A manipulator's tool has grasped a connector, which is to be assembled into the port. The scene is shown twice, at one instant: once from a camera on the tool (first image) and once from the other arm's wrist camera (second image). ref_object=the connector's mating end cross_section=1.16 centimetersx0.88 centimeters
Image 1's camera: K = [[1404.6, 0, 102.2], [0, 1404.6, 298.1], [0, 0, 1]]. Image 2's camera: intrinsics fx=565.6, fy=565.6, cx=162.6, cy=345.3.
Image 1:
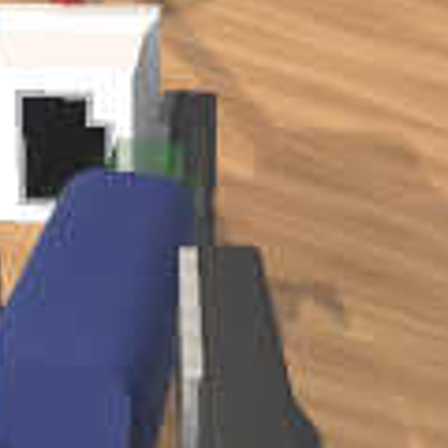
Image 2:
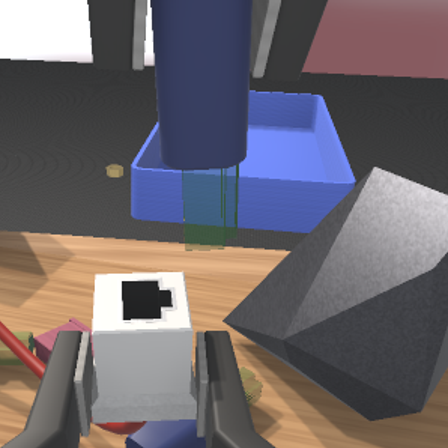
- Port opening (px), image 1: [55, 149]
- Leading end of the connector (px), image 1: [147, 193]
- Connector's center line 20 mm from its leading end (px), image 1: [117, 275]
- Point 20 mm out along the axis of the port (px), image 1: [29, 219]
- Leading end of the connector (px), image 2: [203, 232]
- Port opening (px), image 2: [141, 299]
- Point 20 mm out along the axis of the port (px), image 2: [138, 201]
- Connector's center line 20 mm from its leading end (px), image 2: [202, 115]
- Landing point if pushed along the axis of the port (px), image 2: [200, 295]
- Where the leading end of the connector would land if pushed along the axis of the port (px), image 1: [155, 147]
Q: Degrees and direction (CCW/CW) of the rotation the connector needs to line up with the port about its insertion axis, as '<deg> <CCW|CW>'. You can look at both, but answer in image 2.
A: 4 CCW
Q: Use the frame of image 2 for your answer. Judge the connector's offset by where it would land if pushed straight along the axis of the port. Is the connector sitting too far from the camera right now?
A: Yes
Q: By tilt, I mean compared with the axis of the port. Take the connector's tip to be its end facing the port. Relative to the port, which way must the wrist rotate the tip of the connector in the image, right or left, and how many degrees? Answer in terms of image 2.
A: Left, 4 degrees
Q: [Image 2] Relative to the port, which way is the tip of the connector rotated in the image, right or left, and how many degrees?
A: Right, 4 degrees
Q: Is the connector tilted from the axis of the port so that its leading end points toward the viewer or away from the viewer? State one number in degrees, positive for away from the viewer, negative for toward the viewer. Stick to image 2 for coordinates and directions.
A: 0
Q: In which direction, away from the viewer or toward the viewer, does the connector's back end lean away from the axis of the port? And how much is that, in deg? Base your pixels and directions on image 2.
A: 0°
